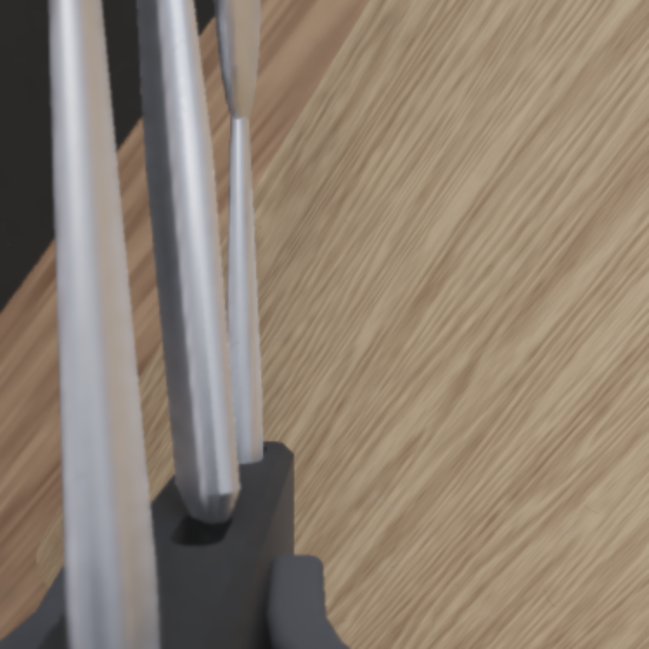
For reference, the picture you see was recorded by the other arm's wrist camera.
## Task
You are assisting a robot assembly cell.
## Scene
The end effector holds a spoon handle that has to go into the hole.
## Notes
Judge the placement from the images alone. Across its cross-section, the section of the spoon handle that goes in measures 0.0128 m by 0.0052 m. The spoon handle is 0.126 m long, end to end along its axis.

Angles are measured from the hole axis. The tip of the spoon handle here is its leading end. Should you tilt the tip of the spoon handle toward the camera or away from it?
away
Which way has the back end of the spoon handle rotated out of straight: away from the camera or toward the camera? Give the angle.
Away from the camera, 5°
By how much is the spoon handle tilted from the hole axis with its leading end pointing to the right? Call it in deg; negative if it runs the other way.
3
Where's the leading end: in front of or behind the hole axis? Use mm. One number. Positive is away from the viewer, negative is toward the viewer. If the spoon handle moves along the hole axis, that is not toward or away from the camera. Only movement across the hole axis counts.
2.8
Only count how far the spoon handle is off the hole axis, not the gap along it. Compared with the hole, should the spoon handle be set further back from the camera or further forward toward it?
Further forward
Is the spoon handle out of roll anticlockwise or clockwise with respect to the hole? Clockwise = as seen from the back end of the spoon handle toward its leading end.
Anticlockwise
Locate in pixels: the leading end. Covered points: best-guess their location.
[209, 517]
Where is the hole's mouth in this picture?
[202, 528]
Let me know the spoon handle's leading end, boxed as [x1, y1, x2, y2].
[191, 512, 228, 523]
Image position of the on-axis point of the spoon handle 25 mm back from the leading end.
[191, 314]
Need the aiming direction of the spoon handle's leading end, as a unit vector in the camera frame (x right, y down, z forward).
[0.06, 0.97, 0.25]
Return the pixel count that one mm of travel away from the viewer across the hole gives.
2.4
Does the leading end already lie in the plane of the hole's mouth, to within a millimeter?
Yes
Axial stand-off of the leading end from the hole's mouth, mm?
0.6 mm
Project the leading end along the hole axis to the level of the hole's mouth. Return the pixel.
[209, 521]
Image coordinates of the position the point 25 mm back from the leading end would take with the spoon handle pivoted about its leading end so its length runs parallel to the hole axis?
[204, 315]
